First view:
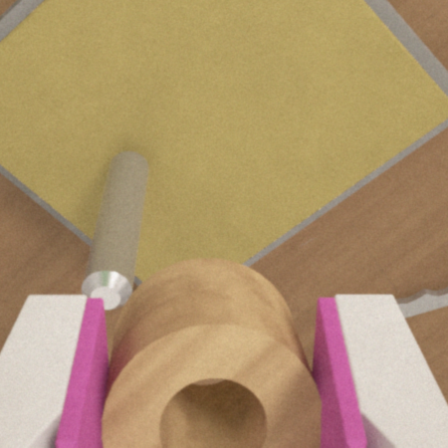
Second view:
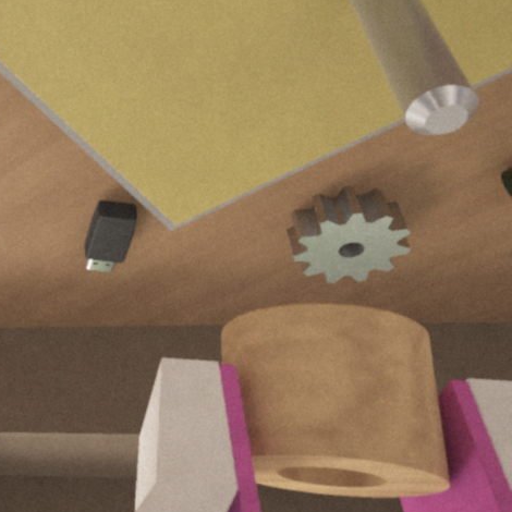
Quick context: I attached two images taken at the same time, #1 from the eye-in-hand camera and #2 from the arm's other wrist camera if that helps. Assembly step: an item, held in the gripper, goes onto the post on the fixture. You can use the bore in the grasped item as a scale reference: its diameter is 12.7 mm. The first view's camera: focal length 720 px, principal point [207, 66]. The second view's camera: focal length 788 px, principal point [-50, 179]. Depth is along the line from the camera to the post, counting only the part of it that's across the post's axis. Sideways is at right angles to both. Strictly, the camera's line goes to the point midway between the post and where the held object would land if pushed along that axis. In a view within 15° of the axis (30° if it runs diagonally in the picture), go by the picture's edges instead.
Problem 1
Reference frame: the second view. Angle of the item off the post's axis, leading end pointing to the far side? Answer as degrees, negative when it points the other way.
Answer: -13
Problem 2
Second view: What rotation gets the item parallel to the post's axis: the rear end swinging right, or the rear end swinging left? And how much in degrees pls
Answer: right, 11°
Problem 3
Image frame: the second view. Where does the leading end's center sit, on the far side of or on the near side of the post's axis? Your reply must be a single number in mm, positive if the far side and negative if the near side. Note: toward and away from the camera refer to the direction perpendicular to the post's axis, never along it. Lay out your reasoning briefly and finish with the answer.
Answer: The second view: leading end at [320, 335], post at [446, 119]
The first view: leading end at [204, 343], post at [105, 298]
Let g be the gap along the axis, d the offset away from the second view's camera, and s the offset to the right in the second view
s ≈ -24.8 mm
In the second view it looks 21.0 mm out along the axis: 0.72 g + 0.69 d + 0.09 s = 21.0
In the first view it looks 4.0 mm out along the axis: 0.69 g - 0.54 d + 0.49 s = 4.0
Solving: g = 27.4 mm, d = 5.1 mm
Answer: +5.1
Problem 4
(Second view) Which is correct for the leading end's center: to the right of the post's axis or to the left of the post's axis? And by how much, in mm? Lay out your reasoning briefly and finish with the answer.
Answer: Leading end at [320, 335], post at [446, 119]
Gap along the axis ≈ 27.3 mm
Pushed straight on, it lands at [282, 194]
Its miss has a component of 179.5 px left
Scale that way ≈ 7.24 px/mm
Offset = 179.5 / 7.24 = 24.8 mm
Answer: left, 24.8 mm
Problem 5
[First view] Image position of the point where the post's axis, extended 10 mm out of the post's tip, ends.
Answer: [97, 339]
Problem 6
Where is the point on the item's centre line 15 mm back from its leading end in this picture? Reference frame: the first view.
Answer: [211, 408]
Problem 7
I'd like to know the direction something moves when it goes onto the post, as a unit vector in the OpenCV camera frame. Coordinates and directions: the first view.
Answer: [0.00, -0.42, 0.91]
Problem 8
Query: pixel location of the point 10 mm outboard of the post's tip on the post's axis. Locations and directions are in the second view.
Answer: [471, 167]
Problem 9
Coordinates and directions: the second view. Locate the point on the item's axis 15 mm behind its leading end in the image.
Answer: [328, 447]
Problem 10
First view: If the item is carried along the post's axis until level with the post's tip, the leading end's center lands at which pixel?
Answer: [205, 224]
